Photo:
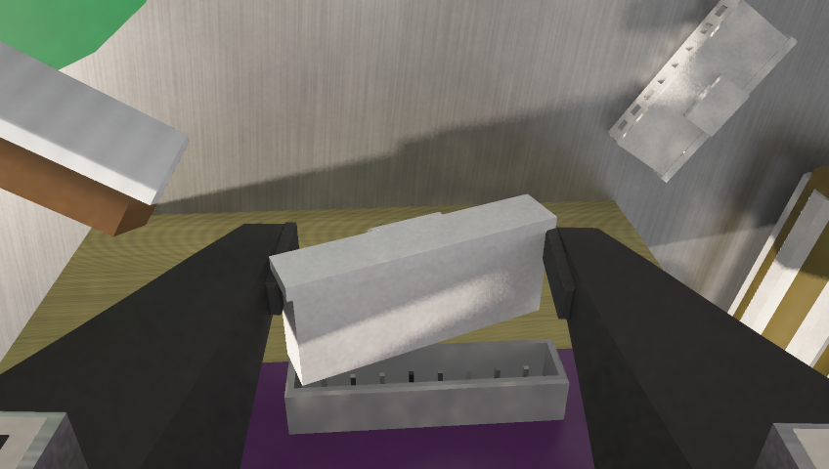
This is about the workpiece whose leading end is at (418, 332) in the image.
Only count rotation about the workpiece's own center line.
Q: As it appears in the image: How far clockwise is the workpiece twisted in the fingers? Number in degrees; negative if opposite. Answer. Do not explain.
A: -26
